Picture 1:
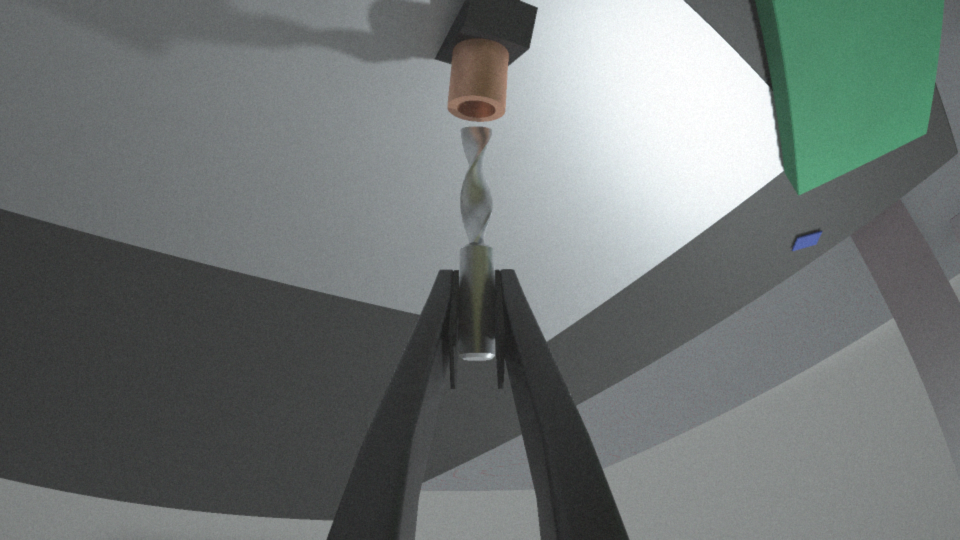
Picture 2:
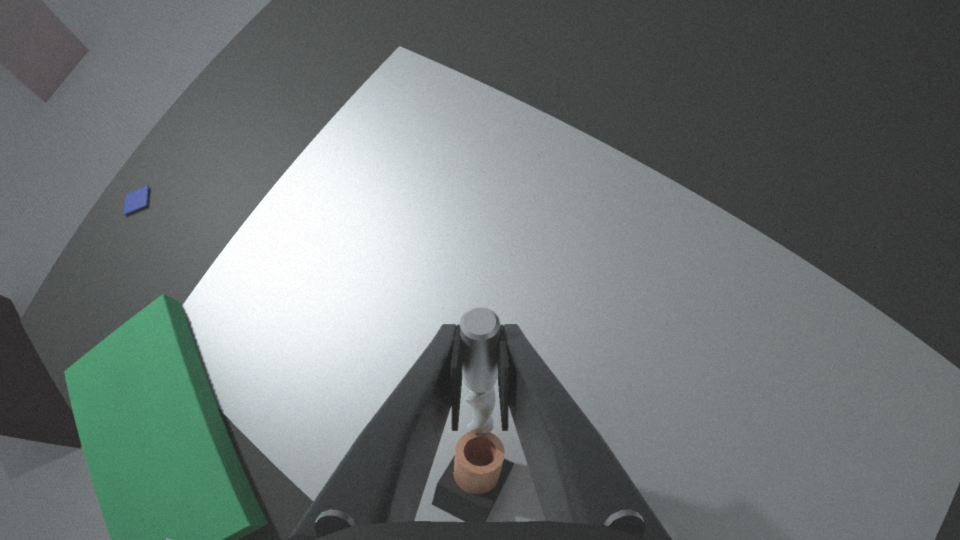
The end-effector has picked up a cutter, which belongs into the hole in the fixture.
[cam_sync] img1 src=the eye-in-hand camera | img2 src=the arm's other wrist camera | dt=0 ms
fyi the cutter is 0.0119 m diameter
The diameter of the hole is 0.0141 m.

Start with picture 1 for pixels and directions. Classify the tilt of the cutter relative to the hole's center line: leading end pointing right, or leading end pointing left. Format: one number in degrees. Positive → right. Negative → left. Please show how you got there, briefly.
Leading end at (476,129)
50 mm back along its center line: (476,256)
If it were straight, that would be at (466,260)
The difference has a component of 9.4 px right
At about 2.88 px/mm, that's 9.4 / 2.88 = 3.3 mm
Its tail end leans asin(3.3 / 50) = 4° that way, so its leading end points left
So: -4
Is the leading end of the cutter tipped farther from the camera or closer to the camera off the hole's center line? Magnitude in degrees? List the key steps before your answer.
Leading end at (476,129)
50 mm back along its center line: (476,256)
If it were straight, that would be at (466,260)
The difference has a component of 3.2 px closer to the camera
At about 0.56 px/mm, that's 3.2 / 0.56 = 5.7 mm
Its tail end leans asin(5.7 / 50) = 7° that way, so its leading end points farther from the camera
So: Farther, 7°
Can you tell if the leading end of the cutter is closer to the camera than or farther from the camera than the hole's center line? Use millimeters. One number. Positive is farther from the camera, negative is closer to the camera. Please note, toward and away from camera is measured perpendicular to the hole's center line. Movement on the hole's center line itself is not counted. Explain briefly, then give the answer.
Picture 1: leading end at (476,129), hole at (476,109)
Picture 2: leading end at (480,427), hole at (480,451)
Let g be the gap along the axis, d the offset away from picture 1's camera, and s the offset to the right in picture 1
s ≈ 0.6 mm
In picture 1 it looks 7.8 mm out along the axis: 0.89 g + 0.45 d = 7.8
In picture 2 it looks 10.3 mm out along the axis: 0.44 g + 0.89 d - 0.1 s = 10.3
Solving: g = 3.8 mm, d = 9.7 mm
So: 9.7
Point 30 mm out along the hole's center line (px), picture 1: (470,187)
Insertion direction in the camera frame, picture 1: [0.07, -0.98, 0.17]
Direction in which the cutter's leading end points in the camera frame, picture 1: [0.00, -0.96, 0.28]
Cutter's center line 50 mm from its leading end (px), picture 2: (480,375)
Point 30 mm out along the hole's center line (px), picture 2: (485,418)
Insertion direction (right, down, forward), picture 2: [-0.07, 0.70, 0.71]
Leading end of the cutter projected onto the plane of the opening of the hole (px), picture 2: (479,431)
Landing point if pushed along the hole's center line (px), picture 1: (477,120)
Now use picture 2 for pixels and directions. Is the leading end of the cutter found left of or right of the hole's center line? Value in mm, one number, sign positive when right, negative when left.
-1.6
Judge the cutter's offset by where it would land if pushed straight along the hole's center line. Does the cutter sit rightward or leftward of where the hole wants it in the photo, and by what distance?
Leftward, 1.6 mm
